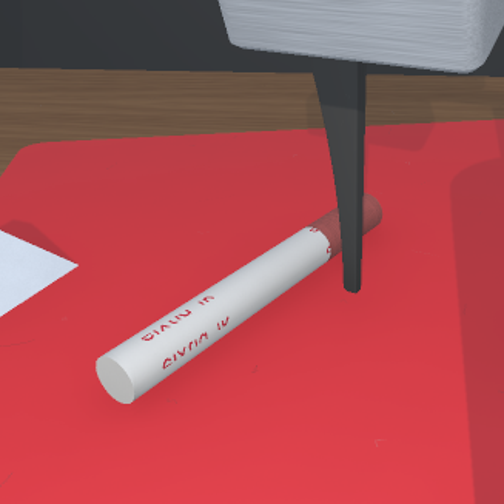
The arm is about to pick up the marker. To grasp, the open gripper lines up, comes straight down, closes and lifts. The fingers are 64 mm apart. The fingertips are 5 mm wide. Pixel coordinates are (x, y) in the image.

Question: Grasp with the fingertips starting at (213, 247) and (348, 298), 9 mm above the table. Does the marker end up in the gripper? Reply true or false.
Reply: true
